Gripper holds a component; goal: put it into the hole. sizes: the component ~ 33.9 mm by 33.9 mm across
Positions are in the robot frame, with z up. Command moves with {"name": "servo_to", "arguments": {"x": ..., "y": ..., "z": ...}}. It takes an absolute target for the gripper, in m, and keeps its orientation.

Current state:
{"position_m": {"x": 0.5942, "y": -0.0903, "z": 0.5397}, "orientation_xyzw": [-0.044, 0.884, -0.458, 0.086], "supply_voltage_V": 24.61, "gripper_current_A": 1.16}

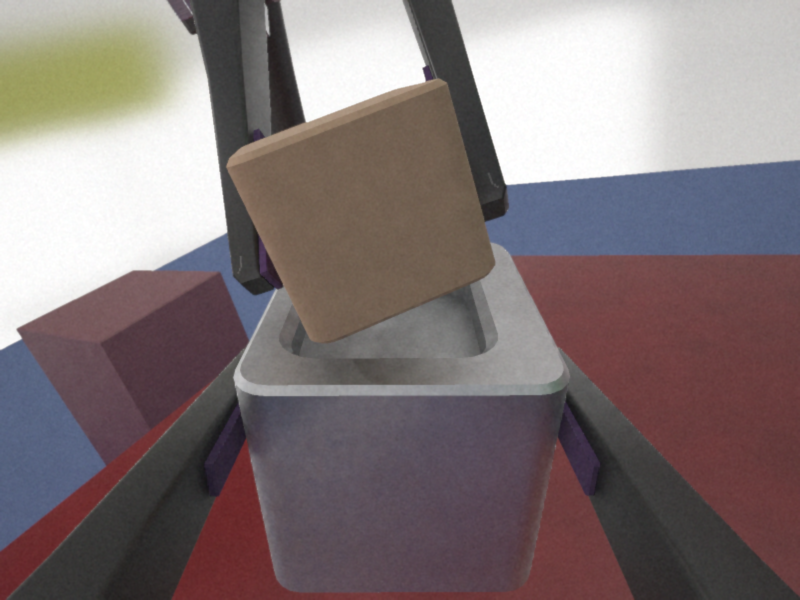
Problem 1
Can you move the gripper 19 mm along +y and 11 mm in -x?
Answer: {"name": "servo_to", "arguments": {"x": 0.5832, "y": -0.0713, "z": 0.5397}}
